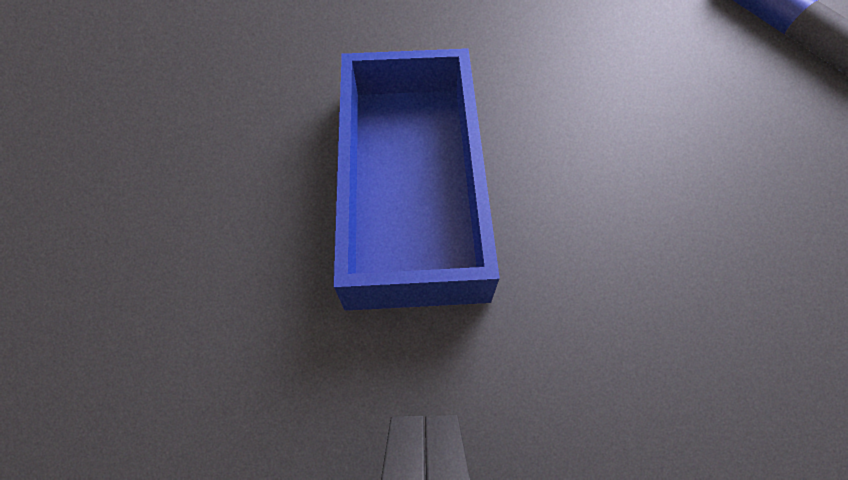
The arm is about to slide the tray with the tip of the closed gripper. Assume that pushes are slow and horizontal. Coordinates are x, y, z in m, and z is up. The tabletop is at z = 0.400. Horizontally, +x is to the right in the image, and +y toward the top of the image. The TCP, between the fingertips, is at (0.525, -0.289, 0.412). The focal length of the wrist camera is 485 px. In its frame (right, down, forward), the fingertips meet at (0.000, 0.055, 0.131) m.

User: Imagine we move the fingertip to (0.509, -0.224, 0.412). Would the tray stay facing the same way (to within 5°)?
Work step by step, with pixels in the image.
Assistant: The push goes from (424, 442) to (376, 230).
In the image, it goes mostly up.
The center of mass is at (411, 174). Projected to the push's height, it's at (411, 166).
The push's line passes left of the center of mass.
Pushing up, left of the center of mass, turns it clockwise.
Answer: No

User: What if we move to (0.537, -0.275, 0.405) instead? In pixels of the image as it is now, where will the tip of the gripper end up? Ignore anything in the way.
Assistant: (463, 392)
